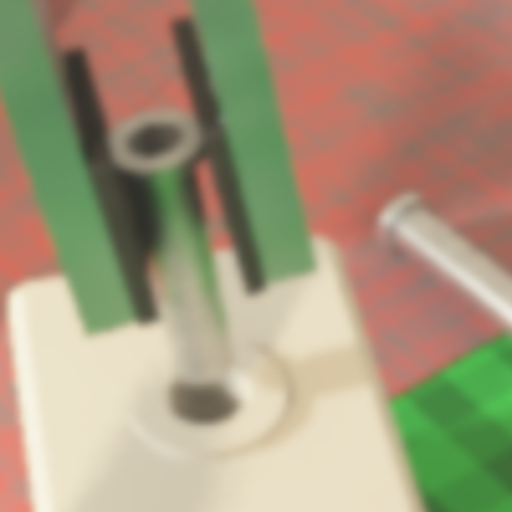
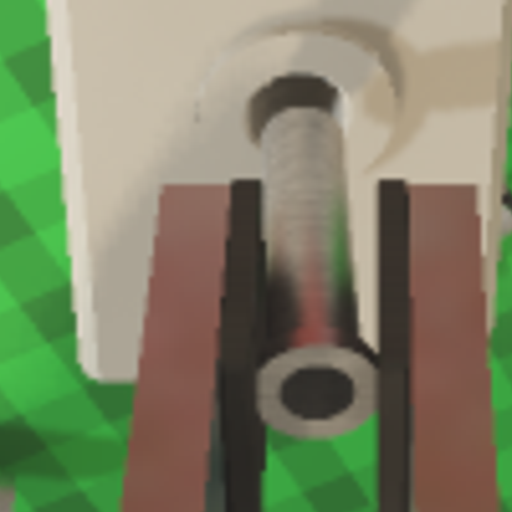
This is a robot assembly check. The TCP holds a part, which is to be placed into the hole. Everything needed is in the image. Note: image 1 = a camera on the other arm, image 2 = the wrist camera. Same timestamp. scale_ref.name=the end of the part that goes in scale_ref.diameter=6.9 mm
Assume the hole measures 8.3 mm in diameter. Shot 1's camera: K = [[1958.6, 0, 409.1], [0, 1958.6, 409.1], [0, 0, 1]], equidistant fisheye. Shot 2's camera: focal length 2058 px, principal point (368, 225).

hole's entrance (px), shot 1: (208, 394)
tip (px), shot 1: (203, 360)
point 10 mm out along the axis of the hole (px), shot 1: (200, 325)
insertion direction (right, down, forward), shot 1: [0.01, 0.71, 0.71]
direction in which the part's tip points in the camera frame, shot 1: [0.08, 0.69, 0.72]
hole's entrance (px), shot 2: (297, 116)
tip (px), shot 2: (302, 140)
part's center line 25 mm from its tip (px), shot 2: (314, 346)
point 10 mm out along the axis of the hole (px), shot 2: (311, 189)
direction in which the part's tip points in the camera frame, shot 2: [-0.06, -0.63, 0.77]
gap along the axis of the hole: 4 mm
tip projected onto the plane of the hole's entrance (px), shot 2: (296, 109)
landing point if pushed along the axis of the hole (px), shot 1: (206, 389)
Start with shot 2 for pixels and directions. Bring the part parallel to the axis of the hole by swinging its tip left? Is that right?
yes
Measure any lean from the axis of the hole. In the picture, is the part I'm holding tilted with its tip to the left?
No
